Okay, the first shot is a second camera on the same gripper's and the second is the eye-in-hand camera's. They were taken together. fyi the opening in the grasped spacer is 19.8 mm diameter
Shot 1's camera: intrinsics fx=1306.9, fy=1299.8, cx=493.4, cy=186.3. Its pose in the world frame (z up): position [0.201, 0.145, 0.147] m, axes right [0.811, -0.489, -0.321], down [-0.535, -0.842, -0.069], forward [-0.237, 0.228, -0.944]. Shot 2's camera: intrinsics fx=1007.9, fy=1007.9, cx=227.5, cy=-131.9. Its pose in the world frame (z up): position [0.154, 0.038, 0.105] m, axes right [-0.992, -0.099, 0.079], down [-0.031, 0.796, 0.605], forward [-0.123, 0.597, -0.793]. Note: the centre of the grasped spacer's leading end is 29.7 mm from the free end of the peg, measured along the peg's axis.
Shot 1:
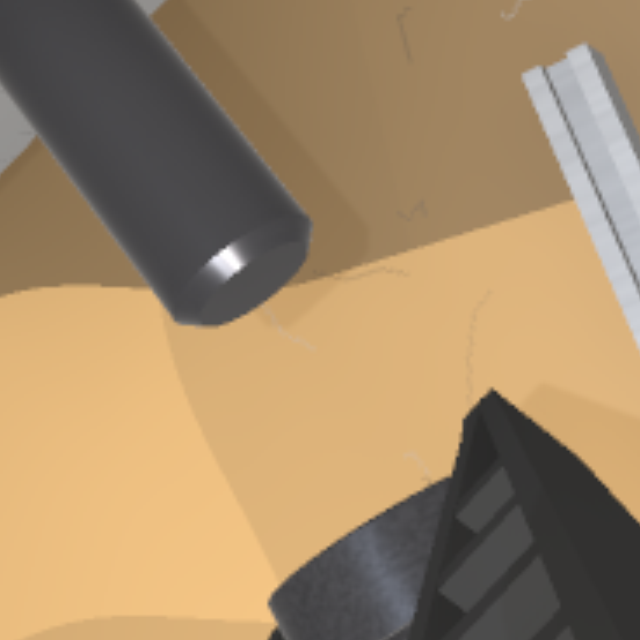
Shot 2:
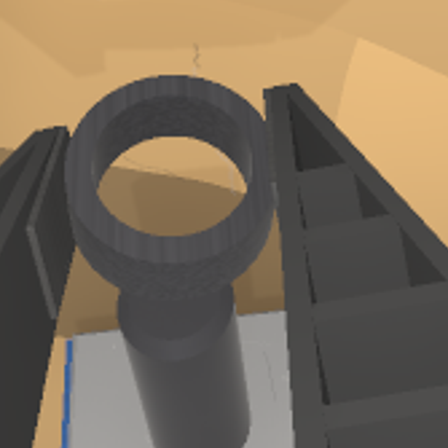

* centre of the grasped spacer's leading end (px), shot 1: (387, 531)
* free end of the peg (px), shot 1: (255, 284)
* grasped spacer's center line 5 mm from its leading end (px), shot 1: (412, 576)
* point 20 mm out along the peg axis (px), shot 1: (367, 430)
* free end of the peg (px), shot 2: (173, 294)
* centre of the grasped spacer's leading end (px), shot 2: (172, 202)
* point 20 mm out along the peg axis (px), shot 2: (158, 218)
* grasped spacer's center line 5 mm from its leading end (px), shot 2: (172, 180)
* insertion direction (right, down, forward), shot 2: [0.08, 0.79, 0.61]
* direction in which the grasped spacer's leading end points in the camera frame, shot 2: [-0.04, 0.75, 0.66]
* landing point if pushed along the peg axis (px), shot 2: (194, 320)
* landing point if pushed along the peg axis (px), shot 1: (215, 303)
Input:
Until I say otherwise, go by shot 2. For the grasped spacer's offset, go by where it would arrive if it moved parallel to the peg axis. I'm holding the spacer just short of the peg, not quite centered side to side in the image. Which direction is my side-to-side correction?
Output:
Leftward.
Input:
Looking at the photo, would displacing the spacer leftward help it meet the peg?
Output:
Yes
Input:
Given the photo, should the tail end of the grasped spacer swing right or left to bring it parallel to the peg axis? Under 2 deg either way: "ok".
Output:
left
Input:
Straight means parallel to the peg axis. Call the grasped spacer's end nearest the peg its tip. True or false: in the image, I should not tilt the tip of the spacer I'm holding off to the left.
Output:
True
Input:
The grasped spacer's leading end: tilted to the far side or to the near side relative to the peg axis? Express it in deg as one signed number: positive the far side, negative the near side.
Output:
5
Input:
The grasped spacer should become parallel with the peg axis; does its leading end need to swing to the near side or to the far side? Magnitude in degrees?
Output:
5 deg to the near side
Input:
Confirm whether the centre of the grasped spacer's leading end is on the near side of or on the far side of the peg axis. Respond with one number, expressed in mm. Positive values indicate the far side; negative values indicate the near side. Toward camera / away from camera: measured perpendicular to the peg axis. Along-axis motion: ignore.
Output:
-4.8
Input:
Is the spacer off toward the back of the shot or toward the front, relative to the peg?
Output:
Toward the front
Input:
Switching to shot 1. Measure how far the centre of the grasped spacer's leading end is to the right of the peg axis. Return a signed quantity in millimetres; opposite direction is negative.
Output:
-4.4
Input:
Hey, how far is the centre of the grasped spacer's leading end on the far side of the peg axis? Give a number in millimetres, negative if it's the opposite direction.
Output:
-2.9
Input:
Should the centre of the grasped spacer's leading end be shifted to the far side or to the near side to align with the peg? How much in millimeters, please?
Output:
2.9 mm to the far side
